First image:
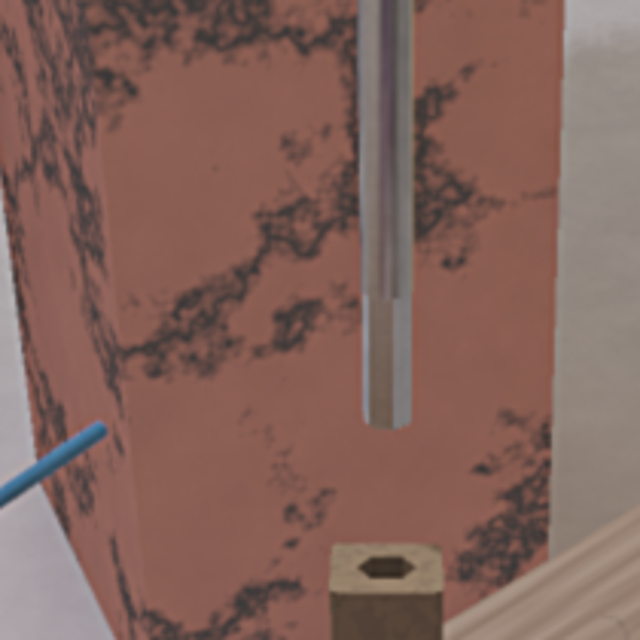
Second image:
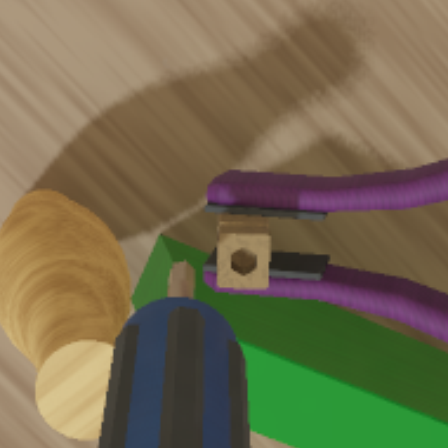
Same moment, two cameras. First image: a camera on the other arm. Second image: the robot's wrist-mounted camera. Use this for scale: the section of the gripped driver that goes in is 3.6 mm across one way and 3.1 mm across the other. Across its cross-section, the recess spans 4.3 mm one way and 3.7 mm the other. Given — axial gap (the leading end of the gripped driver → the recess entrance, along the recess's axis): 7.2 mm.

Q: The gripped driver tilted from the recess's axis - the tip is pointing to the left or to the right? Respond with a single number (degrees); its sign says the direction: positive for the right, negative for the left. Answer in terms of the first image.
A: 0

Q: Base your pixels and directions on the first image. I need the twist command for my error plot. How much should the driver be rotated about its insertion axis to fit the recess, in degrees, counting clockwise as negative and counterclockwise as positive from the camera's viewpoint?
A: 16°

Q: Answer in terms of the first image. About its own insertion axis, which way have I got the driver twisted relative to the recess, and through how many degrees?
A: Clockwise, through 16 degrees.

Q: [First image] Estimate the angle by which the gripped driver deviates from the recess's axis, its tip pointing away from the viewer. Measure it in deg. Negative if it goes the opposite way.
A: 0

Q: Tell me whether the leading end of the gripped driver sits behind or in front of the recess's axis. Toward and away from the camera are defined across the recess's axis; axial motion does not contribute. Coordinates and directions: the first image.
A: Behind
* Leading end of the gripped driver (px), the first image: [387, 422]
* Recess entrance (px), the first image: [386, 567]
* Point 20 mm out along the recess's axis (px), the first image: [384, 298]
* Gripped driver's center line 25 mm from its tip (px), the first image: [385, 75]
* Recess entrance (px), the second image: [243, 261]
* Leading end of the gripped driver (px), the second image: [182, 272]
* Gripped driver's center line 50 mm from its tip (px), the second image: [175, 386]
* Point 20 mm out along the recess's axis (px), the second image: [245, 300]
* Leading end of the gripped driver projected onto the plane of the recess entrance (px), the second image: [182, 259]
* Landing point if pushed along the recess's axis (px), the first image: [388, 512]
